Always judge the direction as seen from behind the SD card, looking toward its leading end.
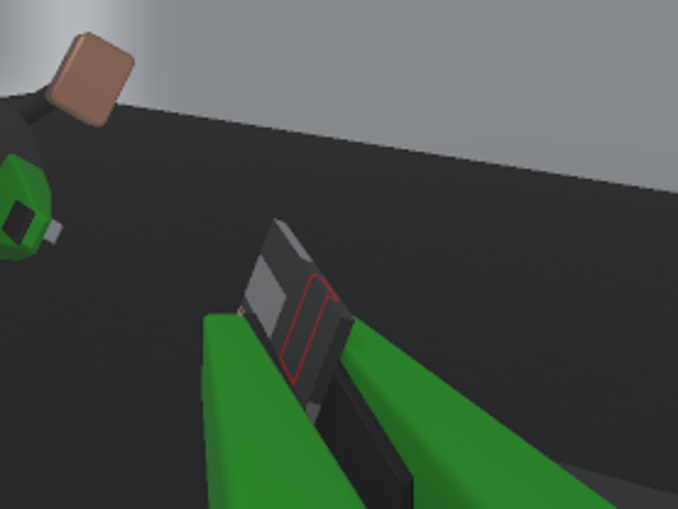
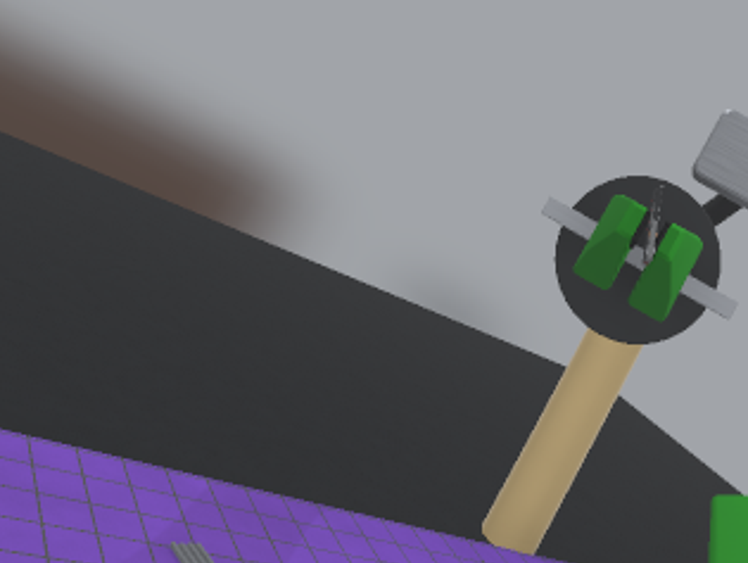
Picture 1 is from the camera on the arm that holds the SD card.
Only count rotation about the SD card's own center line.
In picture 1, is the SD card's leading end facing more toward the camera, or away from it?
away

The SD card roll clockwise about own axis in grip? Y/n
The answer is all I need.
yes

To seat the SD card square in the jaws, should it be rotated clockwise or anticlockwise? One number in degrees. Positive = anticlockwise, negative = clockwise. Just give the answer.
+20
